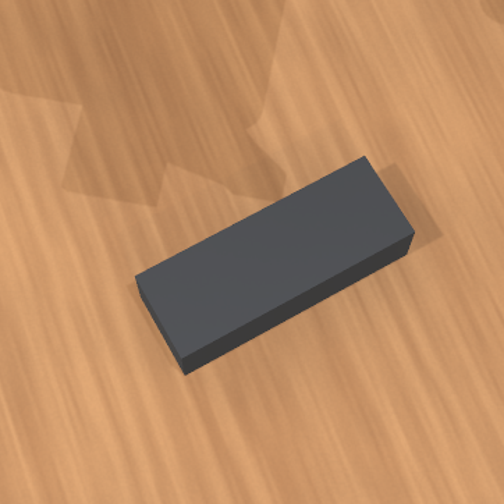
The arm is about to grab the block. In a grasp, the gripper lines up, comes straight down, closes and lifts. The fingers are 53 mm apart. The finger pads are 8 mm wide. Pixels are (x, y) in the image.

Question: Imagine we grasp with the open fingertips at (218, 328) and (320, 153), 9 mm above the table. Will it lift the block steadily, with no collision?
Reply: No.
